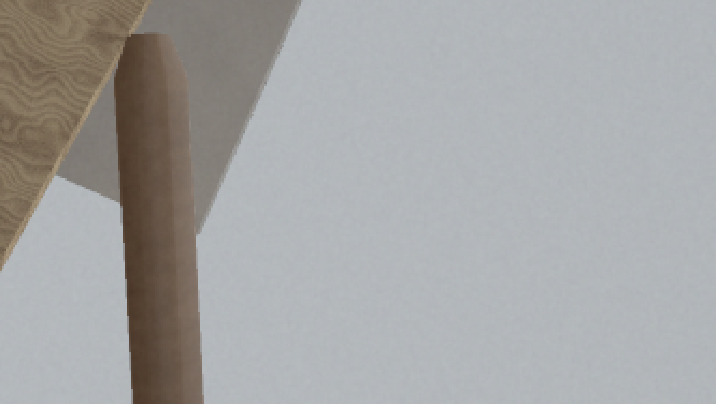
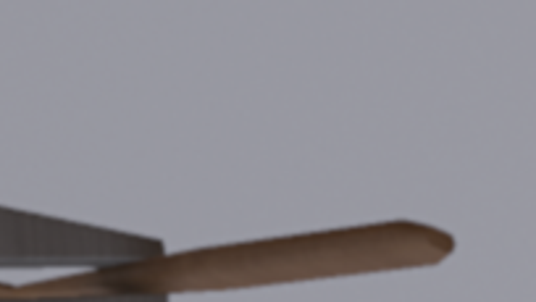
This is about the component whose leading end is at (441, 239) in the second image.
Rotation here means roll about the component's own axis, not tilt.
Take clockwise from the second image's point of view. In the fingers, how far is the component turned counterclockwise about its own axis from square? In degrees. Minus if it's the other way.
-16
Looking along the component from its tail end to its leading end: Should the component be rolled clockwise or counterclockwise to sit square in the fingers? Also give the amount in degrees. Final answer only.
clockwise, 16 degrees
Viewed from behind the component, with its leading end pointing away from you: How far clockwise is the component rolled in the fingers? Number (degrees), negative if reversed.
-16
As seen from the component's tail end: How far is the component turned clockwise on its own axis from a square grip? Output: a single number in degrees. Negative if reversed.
-16
